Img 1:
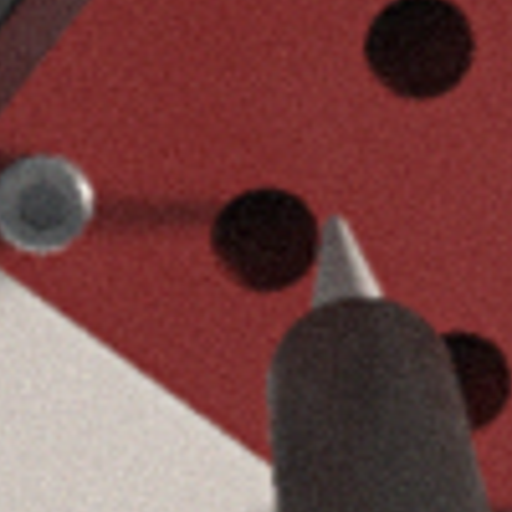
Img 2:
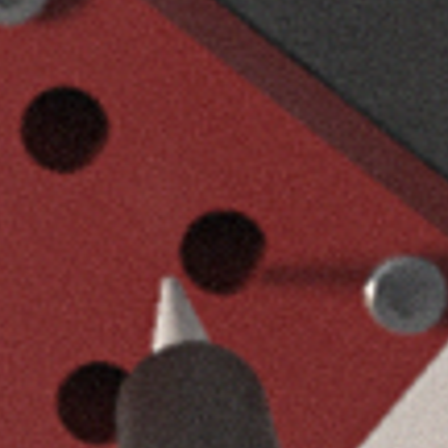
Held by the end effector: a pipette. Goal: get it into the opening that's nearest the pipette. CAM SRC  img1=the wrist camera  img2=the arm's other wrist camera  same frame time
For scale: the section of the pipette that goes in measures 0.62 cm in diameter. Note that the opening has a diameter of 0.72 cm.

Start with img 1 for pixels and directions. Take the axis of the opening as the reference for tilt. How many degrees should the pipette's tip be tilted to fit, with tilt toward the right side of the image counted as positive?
-2°
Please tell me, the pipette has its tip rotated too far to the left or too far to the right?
Too far to the right.
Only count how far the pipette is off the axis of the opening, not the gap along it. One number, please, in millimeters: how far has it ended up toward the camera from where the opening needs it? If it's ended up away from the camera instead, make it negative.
+0.7 mm
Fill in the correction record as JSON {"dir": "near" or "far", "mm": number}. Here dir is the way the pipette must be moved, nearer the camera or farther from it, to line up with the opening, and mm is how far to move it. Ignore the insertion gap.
{"dir": "far", "mm": 0.7}
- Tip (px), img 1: (334, 224)
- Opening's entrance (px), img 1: (265, 240)
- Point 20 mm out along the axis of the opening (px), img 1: (288, 337)
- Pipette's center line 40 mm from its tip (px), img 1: (370, 447)
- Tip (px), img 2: (171, 284)
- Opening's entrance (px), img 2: (224, 252)
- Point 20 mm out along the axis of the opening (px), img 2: (230, 326)
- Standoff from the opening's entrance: 3.0 mm
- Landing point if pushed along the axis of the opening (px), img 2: (171, 274)
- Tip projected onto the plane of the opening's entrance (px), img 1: (330, 212)
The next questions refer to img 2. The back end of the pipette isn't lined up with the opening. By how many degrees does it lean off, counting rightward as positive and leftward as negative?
+3°
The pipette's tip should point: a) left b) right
b
